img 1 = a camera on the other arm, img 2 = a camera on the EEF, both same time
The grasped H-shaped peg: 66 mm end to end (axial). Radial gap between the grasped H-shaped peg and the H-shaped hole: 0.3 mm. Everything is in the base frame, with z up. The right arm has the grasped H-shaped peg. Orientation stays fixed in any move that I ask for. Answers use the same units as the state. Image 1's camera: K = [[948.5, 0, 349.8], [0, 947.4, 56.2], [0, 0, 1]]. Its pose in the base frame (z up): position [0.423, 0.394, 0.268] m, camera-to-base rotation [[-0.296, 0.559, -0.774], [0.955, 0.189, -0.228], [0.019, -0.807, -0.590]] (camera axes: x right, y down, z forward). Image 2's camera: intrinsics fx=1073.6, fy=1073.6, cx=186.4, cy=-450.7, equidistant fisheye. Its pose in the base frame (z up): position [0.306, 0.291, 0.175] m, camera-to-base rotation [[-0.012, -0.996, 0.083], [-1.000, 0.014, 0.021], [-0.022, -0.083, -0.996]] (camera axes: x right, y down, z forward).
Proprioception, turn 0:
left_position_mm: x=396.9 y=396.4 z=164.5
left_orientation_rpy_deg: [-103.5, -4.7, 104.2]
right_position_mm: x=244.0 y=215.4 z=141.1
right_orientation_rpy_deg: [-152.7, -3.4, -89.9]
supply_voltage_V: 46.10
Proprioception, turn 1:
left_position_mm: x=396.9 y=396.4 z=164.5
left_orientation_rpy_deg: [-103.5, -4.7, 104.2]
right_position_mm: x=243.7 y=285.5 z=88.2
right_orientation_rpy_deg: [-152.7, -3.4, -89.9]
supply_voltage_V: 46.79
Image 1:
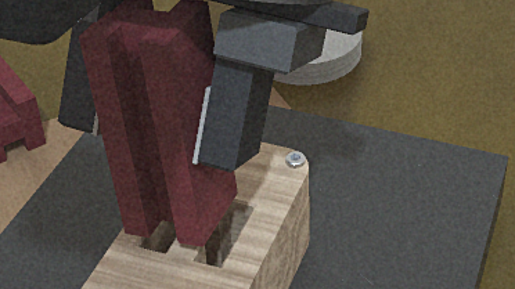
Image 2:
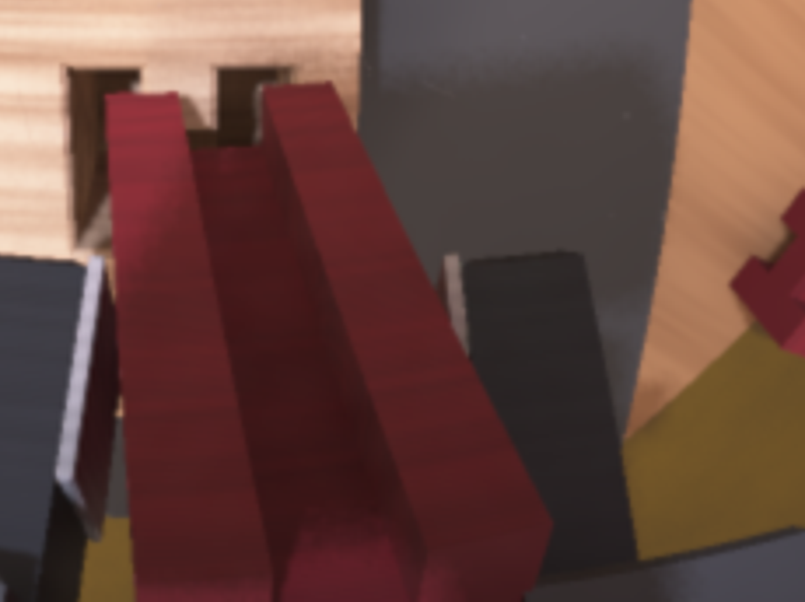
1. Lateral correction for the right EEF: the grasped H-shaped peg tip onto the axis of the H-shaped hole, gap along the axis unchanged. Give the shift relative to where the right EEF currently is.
x=0.0 y=4.6 z=0.0
